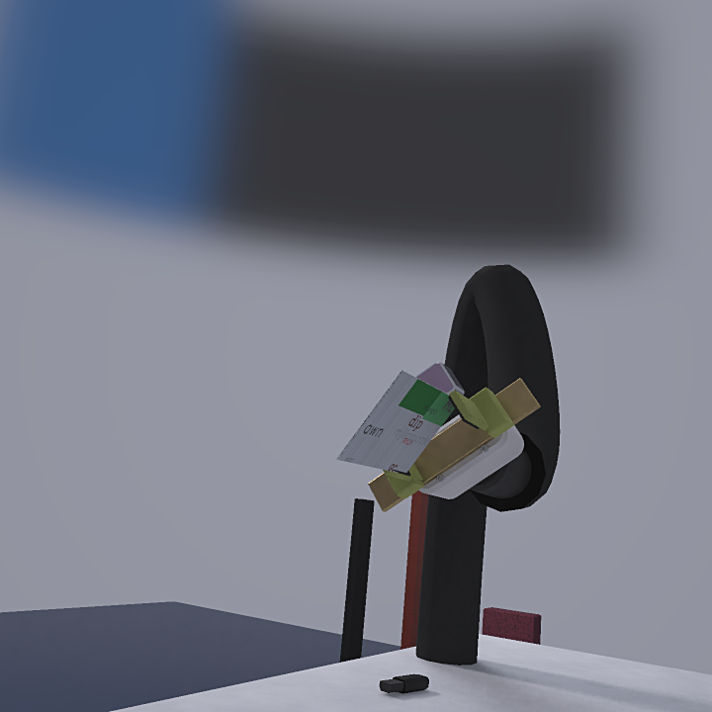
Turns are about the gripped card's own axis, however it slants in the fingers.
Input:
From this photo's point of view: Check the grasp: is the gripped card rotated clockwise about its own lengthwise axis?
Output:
No
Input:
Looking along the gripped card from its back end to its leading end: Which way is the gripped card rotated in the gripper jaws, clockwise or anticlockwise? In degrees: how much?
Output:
Clockwise, 19 deg
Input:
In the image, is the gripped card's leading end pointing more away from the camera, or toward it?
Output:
Toward
